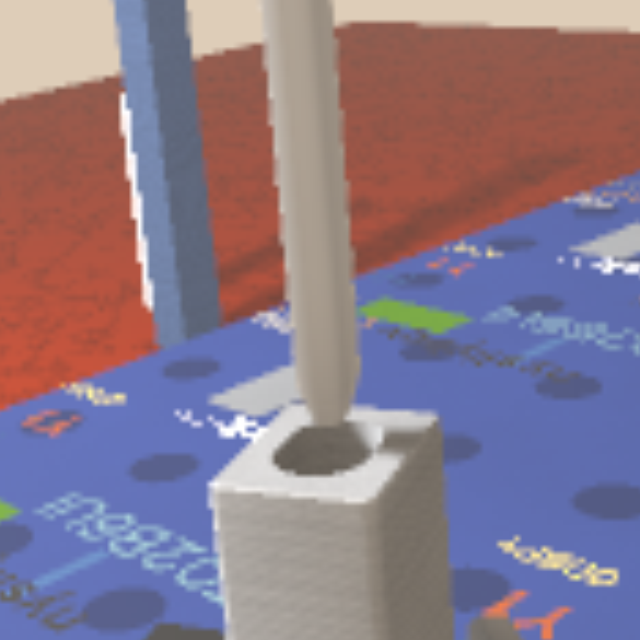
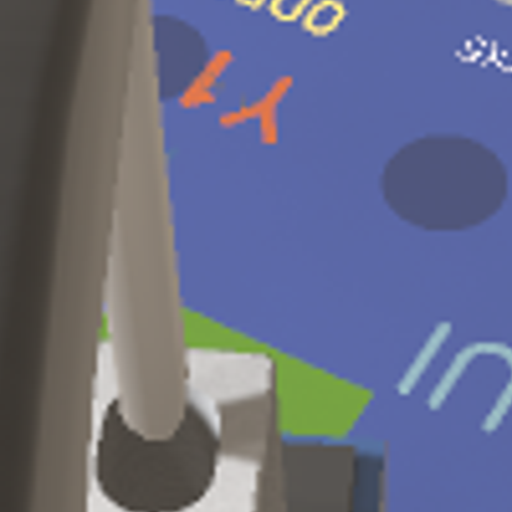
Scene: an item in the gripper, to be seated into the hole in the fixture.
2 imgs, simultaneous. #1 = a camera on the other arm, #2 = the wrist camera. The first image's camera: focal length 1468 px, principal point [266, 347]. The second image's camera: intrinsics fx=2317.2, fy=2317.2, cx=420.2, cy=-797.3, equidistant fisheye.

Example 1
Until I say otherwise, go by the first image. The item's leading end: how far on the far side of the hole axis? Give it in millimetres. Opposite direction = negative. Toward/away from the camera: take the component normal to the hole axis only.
1.4

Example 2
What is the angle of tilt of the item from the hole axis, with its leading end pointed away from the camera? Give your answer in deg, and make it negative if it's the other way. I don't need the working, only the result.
1

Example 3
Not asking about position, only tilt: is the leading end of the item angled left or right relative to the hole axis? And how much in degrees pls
0°

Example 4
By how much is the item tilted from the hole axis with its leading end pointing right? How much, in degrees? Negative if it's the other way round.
0

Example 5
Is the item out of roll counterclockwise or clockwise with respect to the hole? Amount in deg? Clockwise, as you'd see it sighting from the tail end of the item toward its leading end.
counterclockwise, 3°
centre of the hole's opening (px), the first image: [328, 446]
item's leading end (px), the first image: [332, 415]
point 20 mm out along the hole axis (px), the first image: [311, 255]
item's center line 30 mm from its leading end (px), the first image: [306, 120]
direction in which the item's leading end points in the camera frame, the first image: [0.09, 0.93, 0.35]
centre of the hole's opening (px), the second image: [158, 446]
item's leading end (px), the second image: [158, 414]
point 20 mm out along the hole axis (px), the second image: [138, 314]
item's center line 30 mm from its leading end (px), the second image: [130, 204]
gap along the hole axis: 2.8 mm
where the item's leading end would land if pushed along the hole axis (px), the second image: [161, 431]
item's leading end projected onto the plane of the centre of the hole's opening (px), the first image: [334, 440]

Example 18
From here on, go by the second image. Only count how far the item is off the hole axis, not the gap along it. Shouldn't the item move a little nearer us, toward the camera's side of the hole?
Yes

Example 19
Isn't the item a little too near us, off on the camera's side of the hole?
No
